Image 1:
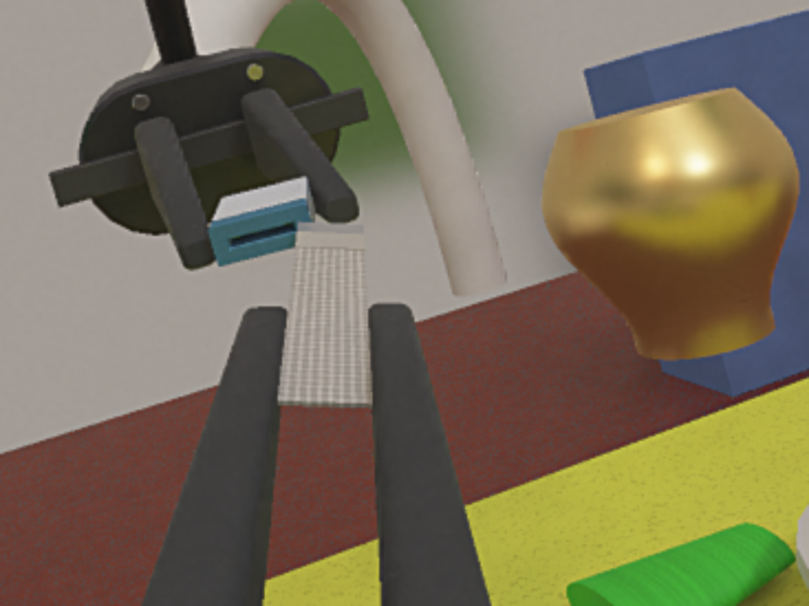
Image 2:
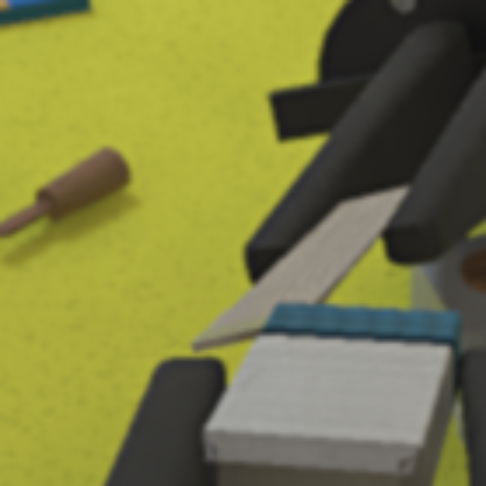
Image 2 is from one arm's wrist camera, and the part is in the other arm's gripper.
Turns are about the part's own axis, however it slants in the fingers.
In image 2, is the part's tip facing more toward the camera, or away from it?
Toward
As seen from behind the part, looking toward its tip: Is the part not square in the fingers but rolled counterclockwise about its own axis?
No
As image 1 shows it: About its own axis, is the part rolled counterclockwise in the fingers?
No
